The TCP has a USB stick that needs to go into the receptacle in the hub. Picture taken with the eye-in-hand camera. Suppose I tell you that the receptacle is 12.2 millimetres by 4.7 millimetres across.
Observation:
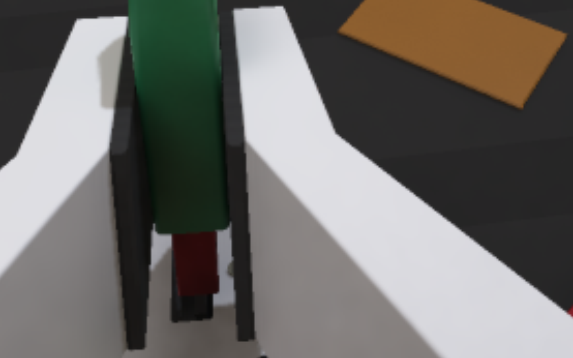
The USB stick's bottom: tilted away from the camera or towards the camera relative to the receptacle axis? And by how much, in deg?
0.0°
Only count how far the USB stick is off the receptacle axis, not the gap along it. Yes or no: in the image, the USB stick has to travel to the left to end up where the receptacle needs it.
Yes
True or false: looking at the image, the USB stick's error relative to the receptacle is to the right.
True
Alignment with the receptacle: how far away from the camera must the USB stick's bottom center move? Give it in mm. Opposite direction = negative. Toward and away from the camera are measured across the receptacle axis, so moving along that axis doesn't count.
0.2
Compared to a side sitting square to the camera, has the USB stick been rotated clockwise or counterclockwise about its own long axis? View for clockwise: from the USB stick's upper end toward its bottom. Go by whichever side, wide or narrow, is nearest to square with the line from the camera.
Clockwise
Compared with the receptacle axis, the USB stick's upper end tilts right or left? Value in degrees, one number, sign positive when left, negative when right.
-1.9
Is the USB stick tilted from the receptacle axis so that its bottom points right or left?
Left
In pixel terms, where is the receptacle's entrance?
(191, 273)
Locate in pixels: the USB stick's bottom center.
(197, 249)
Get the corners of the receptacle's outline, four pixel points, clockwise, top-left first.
(172, 230), (211, 226), (213, 319), (170, 322)
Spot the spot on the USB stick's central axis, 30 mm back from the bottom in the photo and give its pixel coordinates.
(180, 60)
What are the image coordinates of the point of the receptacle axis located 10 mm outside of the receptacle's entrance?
(183, 219)
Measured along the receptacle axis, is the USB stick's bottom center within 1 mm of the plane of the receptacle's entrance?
No
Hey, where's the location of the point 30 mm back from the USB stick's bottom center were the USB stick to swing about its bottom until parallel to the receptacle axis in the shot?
(170, 61)
